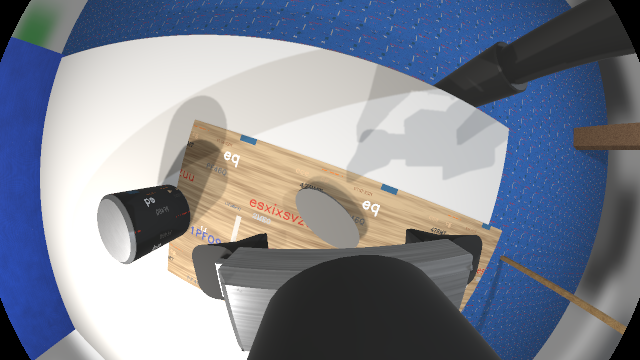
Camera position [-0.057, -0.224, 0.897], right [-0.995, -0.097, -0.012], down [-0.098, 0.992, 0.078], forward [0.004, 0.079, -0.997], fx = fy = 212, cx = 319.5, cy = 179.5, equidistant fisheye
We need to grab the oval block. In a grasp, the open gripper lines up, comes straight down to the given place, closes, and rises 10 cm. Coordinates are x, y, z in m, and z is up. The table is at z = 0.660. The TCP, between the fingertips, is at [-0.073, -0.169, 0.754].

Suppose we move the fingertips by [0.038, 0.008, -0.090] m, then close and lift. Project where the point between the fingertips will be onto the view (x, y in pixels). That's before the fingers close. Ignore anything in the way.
[298, 217]

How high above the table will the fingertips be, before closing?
0.004 m

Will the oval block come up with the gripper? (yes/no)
no
